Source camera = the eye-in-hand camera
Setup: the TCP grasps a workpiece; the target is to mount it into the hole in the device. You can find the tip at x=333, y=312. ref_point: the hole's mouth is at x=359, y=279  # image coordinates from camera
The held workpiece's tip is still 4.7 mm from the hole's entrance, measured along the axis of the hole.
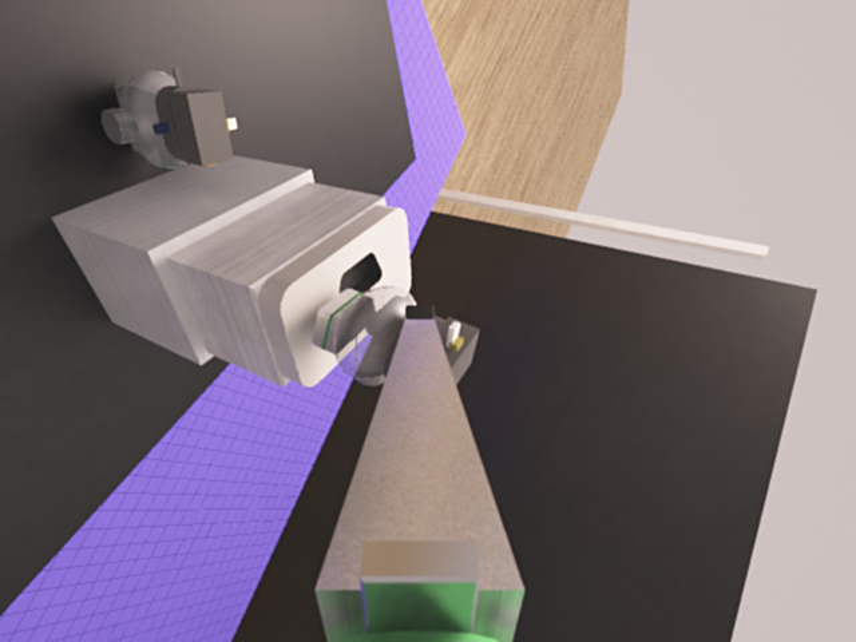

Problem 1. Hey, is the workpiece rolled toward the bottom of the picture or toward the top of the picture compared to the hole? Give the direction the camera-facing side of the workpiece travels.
up
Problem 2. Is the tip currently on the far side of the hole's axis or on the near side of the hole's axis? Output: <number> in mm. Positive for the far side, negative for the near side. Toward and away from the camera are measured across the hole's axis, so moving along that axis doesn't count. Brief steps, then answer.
Tip at x=333, y=312, hole at x=359, y=279
Gap along the axis ≈ 4.7 mm
Pushed straight in, it lands at x=325, y=309
Its miss has a component of 23.9 px to the near side
Scale that way ≈ 1.3 px/mm
Offset = 23.9 / 1.3 = 18.4 mm
Final answer: -18.4
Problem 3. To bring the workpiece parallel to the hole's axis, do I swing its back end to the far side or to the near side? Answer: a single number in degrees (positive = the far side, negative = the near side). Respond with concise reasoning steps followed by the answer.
If it were straight, the workpiece would be seen about 54° from end-on
It's seen about 62° from end-on
Its back end leans 62 - 54 = 8° to the far side, so its tip points to the near side
Final answer: -8
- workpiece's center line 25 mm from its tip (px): x=383, y=334
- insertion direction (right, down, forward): [-0.86, -0.28, 0.43]
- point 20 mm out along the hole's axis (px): x=395, y=290
